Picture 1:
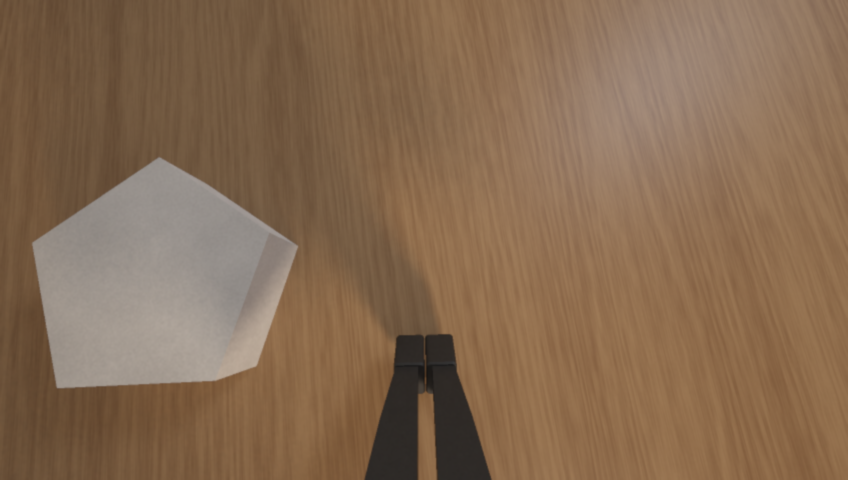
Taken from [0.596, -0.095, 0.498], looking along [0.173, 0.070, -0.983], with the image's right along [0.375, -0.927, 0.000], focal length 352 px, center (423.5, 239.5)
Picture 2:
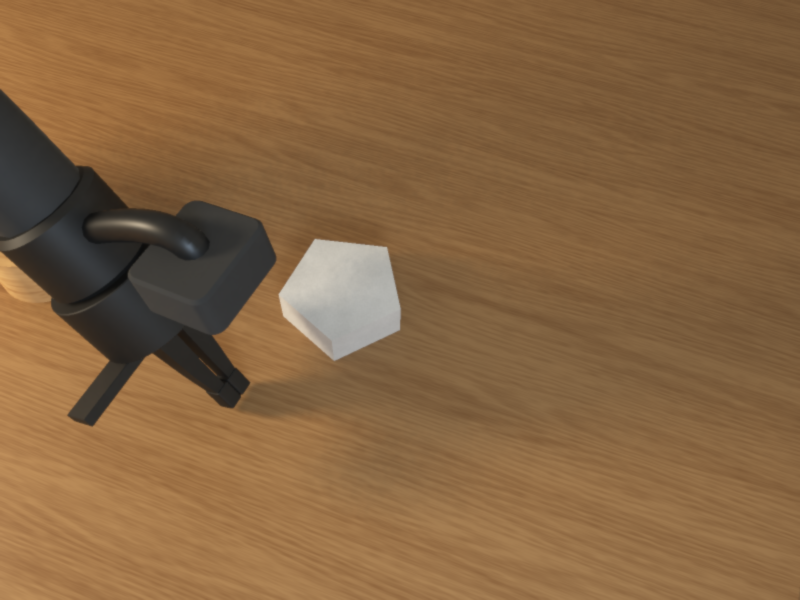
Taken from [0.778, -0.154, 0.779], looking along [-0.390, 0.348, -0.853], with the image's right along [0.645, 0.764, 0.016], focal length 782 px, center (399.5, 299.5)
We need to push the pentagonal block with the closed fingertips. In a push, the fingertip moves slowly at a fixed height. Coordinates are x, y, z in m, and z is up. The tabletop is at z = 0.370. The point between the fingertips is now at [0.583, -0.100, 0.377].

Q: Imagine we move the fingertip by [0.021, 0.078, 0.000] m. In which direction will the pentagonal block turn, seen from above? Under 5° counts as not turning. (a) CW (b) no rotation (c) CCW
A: c

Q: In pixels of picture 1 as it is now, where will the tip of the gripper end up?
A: [244, 206]

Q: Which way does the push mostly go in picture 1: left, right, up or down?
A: left

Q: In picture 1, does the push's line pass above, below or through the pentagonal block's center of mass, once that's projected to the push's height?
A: Above it

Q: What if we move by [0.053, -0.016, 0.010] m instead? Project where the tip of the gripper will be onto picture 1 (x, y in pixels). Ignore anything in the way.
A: [529, 214]

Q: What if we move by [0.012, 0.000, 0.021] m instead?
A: [440, 317]
